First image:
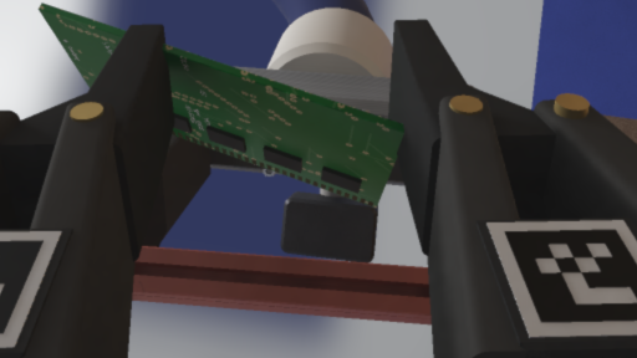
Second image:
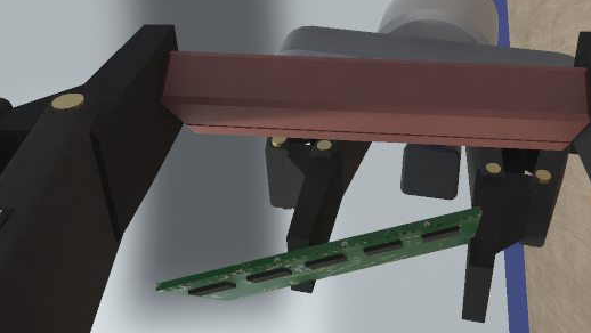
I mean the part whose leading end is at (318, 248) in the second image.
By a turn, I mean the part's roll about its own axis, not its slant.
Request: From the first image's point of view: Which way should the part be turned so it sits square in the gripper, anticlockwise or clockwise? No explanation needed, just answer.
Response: anticlockwise

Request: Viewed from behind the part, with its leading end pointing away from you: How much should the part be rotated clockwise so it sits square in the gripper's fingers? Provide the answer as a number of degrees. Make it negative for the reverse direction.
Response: -21

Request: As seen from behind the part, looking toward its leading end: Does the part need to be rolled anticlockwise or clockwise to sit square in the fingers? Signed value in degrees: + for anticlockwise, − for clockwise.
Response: 21

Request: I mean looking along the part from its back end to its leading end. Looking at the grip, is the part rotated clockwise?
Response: yes
